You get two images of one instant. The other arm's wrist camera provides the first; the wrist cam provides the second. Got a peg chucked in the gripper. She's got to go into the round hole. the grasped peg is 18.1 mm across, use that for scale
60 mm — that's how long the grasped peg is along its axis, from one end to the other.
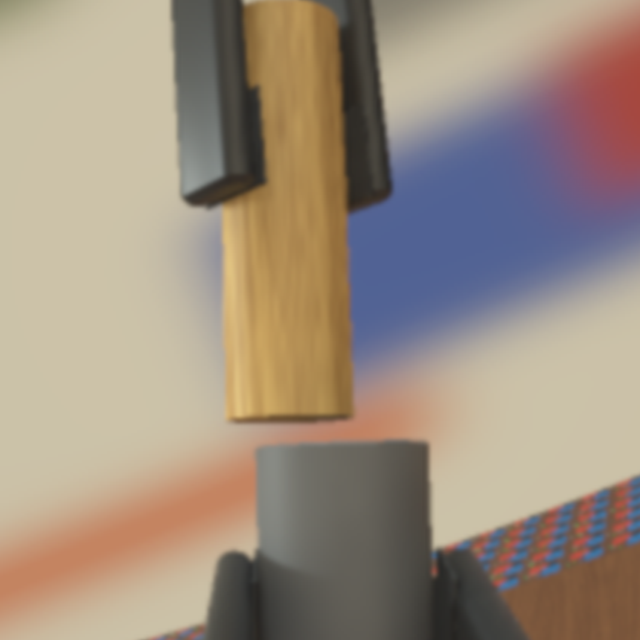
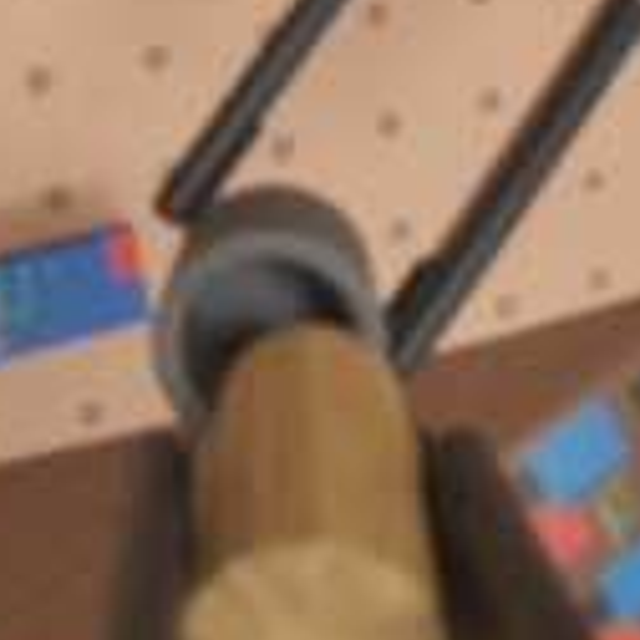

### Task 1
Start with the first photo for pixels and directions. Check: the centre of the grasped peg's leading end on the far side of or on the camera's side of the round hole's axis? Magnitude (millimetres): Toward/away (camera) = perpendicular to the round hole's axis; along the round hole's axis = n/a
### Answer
2.0 mm to the far side
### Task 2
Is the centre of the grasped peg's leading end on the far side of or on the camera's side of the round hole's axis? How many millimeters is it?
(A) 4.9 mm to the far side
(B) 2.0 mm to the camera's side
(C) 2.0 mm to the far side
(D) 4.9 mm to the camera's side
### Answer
C
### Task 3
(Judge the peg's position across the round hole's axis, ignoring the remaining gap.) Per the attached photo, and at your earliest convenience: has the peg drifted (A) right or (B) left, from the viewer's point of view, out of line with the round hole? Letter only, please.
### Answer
B
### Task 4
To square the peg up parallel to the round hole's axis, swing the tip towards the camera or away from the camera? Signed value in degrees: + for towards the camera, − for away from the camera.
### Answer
0
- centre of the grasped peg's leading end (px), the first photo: (290, 419)
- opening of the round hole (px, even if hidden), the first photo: (341, 444)
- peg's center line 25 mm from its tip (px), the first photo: (285, 246)
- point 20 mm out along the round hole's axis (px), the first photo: (337, 302)
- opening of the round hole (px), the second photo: (267, 347)
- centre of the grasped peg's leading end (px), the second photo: (310, 413)
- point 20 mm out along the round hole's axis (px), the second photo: (263, 401)
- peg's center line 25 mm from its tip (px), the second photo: (310, 495)
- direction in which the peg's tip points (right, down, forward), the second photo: [0.07, -0.02, 1.00]
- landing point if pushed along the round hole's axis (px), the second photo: (310, 403)
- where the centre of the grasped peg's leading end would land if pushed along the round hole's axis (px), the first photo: (291, 447)
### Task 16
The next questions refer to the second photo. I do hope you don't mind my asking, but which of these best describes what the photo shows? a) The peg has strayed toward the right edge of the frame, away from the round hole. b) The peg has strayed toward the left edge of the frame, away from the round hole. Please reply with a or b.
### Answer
a
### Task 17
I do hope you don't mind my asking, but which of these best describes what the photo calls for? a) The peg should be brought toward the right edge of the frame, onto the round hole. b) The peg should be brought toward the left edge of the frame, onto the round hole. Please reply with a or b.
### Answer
b
